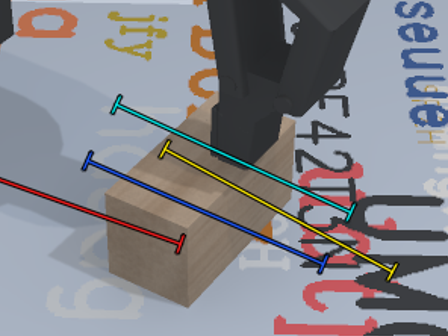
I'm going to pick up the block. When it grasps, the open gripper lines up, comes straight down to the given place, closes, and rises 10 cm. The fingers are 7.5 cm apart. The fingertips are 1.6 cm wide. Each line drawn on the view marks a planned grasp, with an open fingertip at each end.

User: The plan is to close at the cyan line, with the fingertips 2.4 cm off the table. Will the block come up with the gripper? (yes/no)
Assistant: yes
